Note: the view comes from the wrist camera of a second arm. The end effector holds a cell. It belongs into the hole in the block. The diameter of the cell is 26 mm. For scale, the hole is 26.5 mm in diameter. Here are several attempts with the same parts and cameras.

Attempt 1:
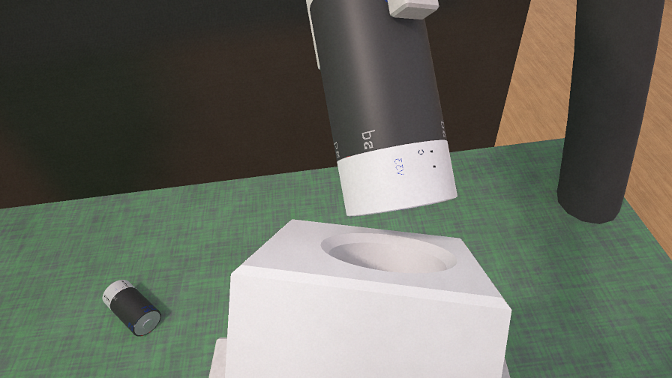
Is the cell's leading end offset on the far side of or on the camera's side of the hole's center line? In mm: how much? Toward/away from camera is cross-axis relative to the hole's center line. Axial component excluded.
Far side, 5.7 mm
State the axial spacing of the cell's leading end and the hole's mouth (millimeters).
9.2 mm

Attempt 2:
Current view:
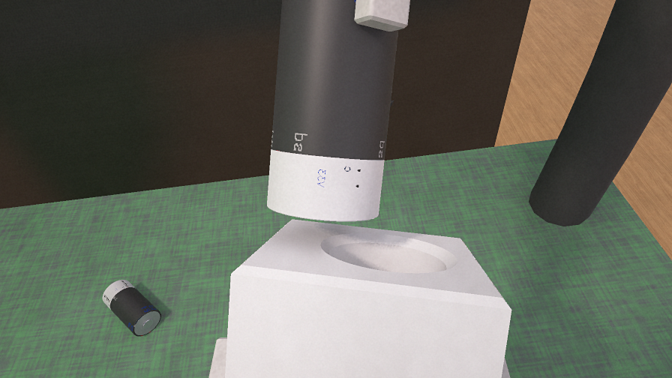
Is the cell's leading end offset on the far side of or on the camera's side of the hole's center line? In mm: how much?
Far side, 3.5 mm
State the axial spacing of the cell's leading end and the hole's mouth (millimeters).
6.9 mm

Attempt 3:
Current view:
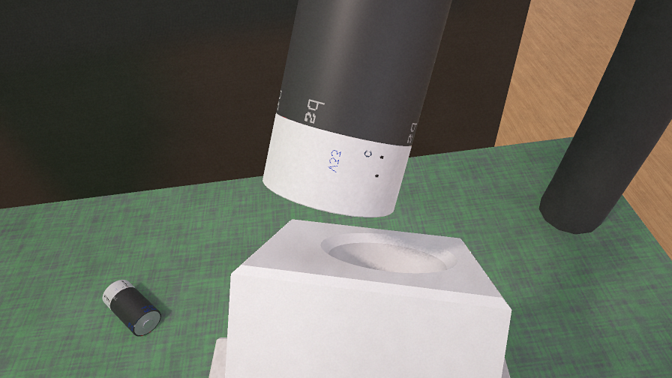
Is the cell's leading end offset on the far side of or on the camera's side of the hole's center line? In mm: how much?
Camera's side, 12.5 mm
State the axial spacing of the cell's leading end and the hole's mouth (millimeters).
13.3 mm

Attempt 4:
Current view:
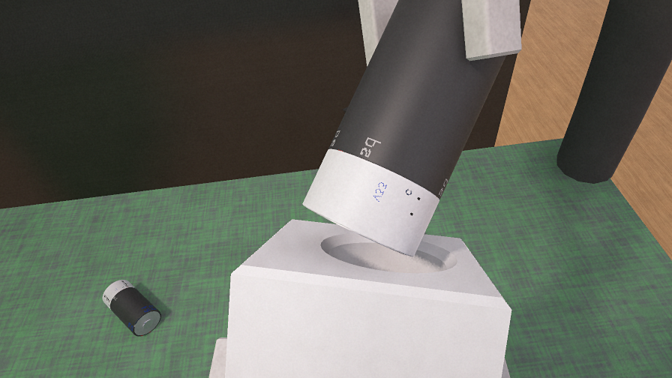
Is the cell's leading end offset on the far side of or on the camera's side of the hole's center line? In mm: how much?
Camera's side, 5.2 mm
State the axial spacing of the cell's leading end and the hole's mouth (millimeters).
4.8 mm

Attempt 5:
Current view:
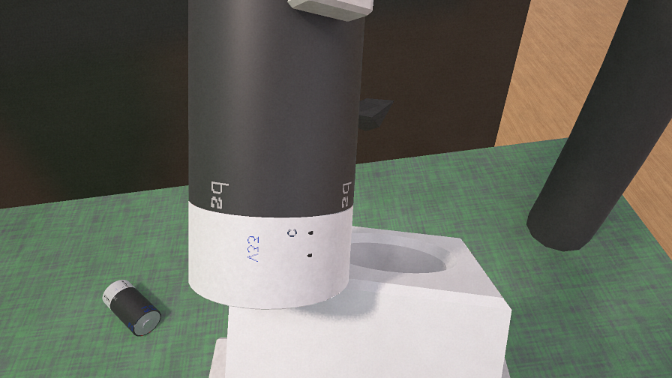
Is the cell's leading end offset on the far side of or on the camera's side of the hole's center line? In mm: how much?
Camera's side, 26.0 mm
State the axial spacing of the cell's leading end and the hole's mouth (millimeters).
0.6 mm

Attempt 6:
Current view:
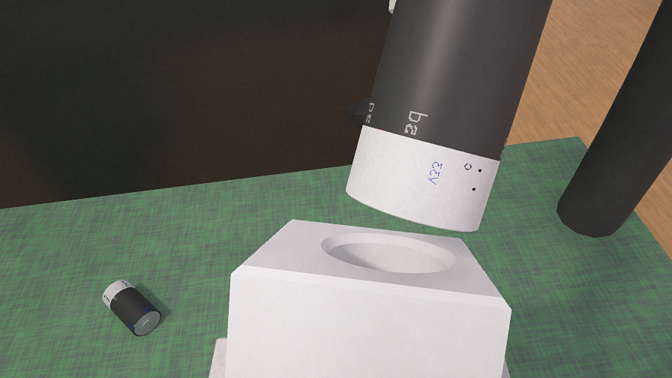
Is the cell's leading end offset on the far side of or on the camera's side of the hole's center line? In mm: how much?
Camera's side, 12.1 mm
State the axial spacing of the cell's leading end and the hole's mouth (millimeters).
12.0 mm
